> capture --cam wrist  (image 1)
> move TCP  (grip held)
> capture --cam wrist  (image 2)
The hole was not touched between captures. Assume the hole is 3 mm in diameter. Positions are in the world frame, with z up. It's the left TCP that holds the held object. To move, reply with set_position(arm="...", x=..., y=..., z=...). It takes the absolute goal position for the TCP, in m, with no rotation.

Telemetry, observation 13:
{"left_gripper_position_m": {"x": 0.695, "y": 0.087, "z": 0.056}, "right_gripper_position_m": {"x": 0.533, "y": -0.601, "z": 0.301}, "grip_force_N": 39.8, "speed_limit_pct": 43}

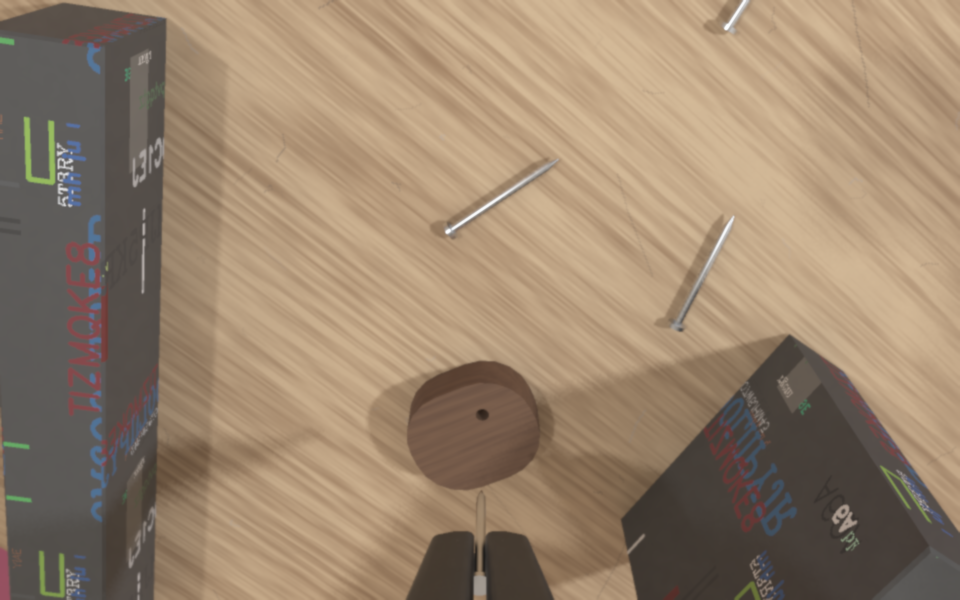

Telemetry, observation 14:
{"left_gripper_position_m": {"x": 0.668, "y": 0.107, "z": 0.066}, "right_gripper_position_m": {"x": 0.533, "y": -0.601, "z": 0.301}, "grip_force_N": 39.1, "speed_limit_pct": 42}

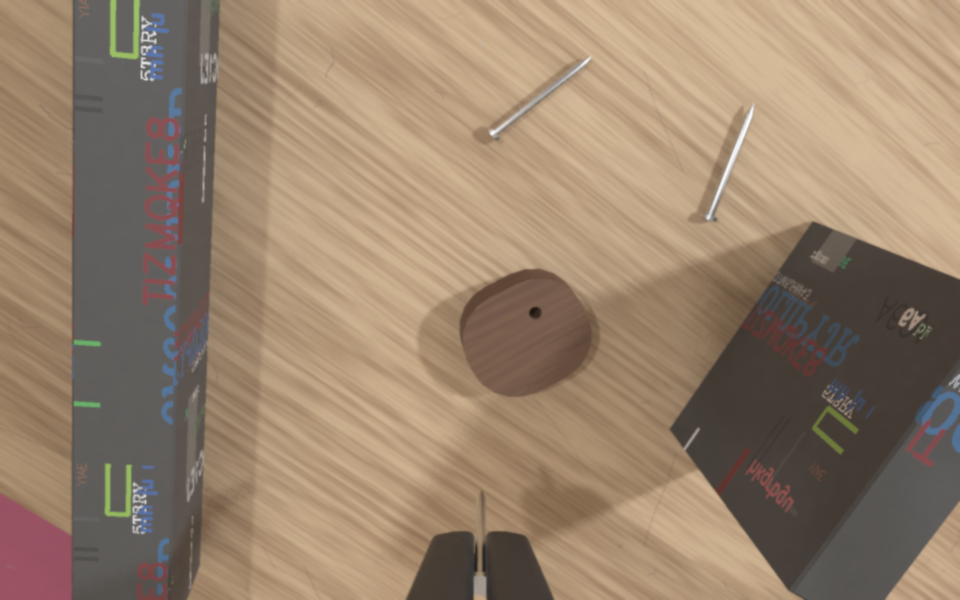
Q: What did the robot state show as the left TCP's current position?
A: {"x": 0.668, "y": 0.107, "z": 0.066}
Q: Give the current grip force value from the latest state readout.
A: 39.1 N
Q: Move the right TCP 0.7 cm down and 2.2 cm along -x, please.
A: set_position(arm="right", x=0.511, y=-0.601, z=0.294)
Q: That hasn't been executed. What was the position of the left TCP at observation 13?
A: {"x": 0.695, "y": 0.087, "z": 0.056}
